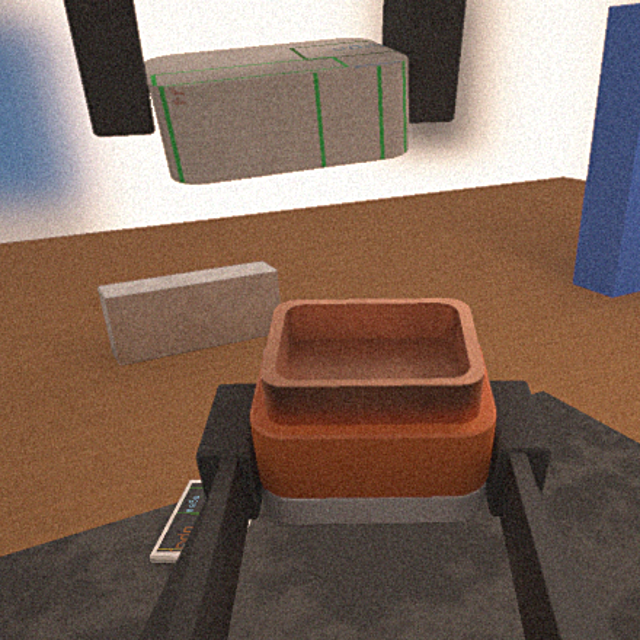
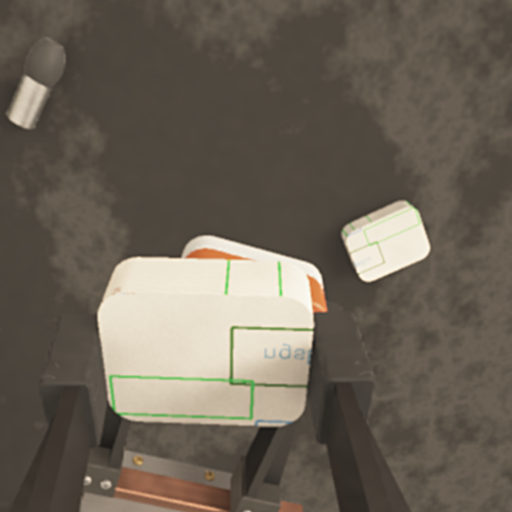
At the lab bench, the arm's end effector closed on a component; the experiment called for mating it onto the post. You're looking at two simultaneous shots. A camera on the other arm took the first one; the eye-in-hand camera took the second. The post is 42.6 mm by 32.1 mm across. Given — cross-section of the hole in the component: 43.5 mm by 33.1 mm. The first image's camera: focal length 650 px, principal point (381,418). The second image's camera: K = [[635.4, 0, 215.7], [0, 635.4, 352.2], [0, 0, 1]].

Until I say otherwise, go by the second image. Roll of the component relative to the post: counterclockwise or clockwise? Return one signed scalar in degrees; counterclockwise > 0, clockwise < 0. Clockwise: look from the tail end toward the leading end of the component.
17
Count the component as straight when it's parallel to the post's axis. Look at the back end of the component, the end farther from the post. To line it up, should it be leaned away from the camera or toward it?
Away
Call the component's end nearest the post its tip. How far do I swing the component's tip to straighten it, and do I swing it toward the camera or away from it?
2°, toward the camera
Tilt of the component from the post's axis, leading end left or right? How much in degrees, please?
right, 2 deg
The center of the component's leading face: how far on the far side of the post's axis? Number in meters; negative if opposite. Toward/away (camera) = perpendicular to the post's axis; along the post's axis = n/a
-0.0323
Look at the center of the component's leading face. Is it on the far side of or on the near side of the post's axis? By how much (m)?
near side, 0.0323 m
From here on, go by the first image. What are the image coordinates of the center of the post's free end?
(372,338)
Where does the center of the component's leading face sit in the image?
(282,147)
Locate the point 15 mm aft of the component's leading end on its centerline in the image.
(272,66)
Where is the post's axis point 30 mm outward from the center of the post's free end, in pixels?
(370,191)
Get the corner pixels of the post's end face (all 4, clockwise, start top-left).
(276,300), (467,298), (488,384), (257,386)
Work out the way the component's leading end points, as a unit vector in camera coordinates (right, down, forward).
[0.04, 0.79, 0.61]
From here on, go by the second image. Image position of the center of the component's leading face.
(210,324)
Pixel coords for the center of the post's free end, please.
(243,355)
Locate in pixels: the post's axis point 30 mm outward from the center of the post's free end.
(244,421)
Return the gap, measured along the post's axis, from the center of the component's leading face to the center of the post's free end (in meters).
0.0290 m
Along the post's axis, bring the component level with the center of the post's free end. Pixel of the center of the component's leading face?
(213,265)
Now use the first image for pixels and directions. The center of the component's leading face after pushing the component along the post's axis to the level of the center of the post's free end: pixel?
(294,274)
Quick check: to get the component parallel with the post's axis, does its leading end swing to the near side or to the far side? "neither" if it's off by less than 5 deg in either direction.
neither
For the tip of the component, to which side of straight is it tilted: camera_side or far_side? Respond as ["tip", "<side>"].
["tip", "camera_side"]
